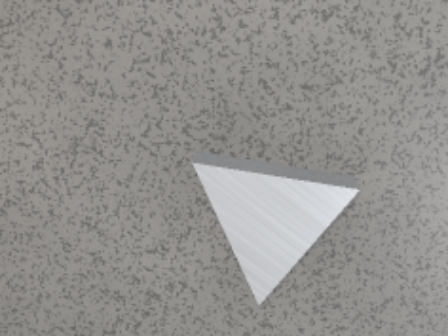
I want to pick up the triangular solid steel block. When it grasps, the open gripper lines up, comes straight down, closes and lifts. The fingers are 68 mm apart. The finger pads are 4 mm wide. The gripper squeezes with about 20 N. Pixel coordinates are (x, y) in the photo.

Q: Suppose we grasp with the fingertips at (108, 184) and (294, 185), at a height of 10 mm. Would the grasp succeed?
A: No
